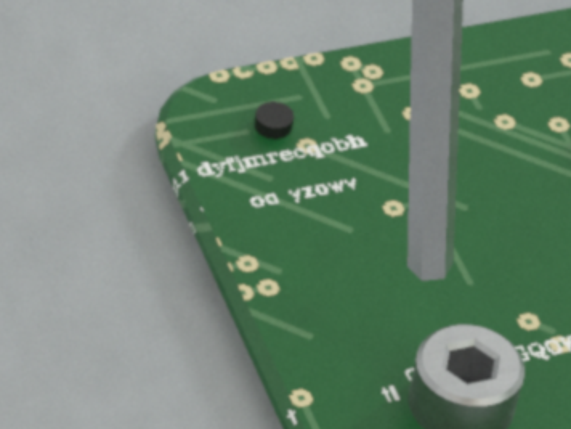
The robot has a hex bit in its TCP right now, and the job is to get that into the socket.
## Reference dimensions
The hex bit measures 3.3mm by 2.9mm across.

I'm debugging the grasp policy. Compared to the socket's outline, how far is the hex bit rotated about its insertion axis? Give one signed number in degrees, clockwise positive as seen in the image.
14°

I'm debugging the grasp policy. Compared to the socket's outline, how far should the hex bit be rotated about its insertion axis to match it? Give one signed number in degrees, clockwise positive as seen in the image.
-14°

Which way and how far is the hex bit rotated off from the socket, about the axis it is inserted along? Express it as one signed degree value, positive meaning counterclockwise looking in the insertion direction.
-14°

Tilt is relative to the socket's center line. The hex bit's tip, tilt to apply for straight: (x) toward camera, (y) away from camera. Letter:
x

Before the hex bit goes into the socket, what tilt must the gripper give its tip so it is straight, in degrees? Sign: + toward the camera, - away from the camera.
+4°

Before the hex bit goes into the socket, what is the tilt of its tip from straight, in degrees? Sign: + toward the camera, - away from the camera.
-4°

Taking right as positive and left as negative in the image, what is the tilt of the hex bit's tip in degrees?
7°

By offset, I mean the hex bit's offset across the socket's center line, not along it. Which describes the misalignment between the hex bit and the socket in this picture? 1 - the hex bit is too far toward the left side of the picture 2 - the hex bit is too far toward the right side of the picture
1

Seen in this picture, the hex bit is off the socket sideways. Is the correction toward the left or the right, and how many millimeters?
Toward the right, 4.5 mm

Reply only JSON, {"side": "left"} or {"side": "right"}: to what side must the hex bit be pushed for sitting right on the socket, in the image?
{"side": "right"}

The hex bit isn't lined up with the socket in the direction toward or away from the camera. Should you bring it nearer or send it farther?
Farther

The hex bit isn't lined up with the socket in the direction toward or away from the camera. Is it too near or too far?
Too near
